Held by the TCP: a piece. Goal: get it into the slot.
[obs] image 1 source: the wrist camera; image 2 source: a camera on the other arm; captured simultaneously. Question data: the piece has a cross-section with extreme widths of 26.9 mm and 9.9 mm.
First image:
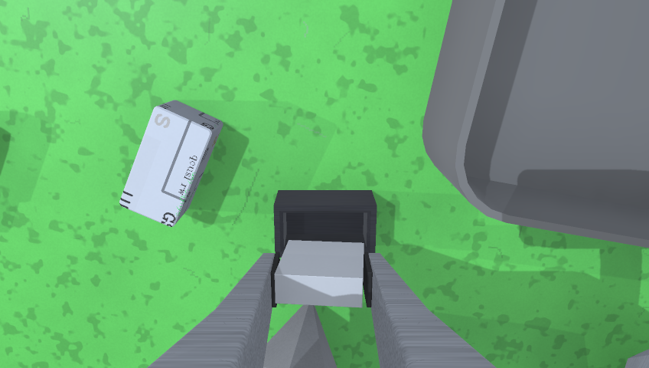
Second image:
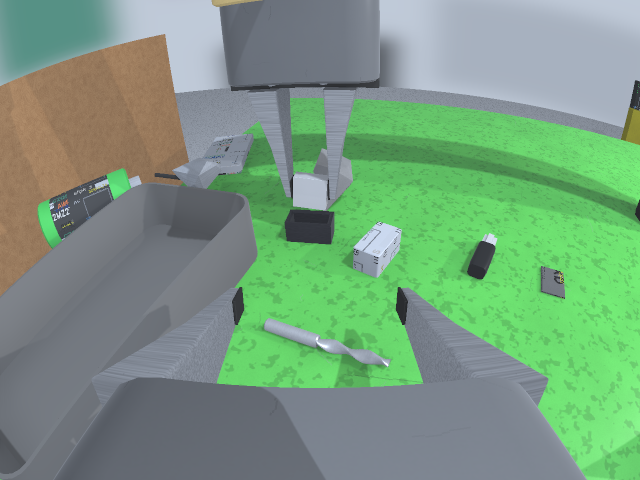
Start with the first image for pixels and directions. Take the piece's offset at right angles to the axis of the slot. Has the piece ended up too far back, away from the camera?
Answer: Yes
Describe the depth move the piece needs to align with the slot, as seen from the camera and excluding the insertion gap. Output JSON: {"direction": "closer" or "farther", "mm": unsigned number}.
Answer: {"direction": "closer", "mm": 5}
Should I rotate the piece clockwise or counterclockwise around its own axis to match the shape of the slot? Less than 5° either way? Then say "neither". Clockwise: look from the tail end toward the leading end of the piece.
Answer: neither
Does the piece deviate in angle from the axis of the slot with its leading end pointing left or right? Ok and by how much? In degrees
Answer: 6° right
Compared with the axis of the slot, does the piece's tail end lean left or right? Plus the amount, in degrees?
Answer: 6° left
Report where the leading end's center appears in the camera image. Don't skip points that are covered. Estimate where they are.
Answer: [326, 254]
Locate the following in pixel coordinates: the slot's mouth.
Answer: [325, 231]
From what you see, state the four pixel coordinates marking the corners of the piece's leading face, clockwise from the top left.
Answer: [288, 239], [364, 242], [363, 268], [289, 265]
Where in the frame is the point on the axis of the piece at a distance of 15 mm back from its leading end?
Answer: [322, 273]
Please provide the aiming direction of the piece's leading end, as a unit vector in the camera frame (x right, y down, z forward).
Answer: [0.10, -0.28, 0.96]
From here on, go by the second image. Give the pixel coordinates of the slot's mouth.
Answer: [309, 216]
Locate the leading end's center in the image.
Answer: [310, 205]
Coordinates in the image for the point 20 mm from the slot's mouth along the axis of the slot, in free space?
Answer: [308, 195]
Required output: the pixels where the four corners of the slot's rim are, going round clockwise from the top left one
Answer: [293, 211], [329, 213], [327, 222], [289, 220]
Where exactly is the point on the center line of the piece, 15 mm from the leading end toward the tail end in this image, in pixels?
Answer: [310, 189]
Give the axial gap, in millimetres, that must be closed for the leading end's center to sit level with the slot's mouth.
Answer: 8 mm
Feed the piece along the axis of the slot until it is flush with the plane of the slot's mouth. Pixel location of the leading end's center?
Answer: [310, 213]
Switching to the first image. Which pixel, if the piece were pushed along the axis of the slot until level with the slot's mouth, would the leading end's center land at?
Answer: [325, 245]
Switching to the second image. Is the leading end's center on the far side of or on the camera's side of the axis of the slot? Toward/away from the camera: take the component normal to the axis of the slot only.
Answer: Far side
